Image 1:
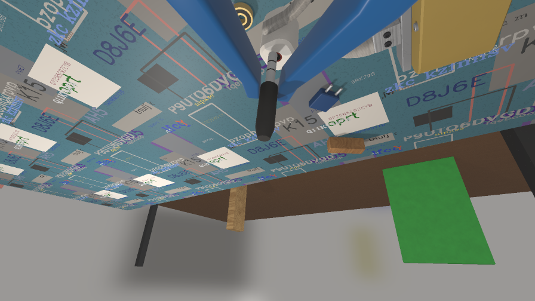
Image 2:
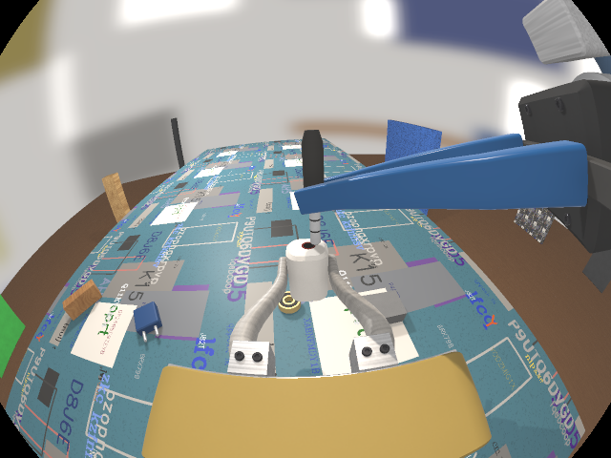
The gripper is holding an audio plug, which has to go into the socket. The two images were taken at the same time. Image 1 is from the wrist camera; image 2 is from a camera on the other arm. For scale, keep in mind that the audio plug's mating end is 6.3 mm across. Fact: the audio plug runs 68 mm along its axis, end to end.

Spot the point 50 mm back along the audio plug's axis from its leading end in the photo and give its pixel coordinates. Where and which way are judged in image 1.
(266, 112)
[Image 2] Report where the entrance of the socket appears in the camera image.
(308, 245)
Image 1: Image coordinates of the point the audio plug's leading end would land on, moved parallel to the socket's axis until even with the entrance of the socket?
(273, 52)
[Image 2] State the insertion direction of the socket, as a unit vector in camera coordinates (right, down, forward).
[0.05, 0.89, 0.46]
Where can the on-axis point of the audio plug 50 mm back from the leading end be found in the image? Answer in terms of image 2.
(313, 163)
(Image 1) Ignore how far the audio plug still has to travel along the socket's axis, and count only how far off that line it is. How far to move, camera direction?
3.8 mm away from the camera.
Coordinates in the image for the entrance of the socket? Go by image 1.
(275, 57)
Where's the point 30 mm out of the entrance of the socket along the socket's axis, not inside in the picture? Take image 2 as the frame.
(306, 200)
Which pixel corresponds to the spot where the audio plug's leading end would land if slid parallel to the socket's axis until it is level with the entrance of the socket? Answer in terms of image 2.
(315, 245)
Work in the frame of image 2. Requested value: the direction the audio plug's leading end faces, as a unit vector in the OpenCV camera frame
[0.05, 0.89, 0.46]
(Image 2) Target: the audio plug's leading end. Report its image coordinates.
(315, 243)
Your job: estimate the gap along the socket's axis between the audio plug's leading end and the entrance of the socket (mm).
1.4 mm
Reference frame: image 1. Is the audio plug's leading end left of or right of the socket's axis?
left
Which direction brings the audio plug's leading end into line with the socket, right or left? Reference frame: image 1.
right
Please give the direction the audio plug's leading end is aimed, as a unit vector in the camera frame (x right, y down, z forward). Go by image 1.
[0.10, -0.91, 0.41]
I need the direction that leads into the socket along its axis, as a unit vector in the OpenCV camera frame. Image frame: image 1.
[0.10, -0.91, 0.41]
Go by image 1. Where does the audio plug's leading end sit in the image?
(272, 54)
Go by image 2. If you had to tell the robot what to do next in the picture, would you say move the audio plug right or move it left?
I'd say move it left.
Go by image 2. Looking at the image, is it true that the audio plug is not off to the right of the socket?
No
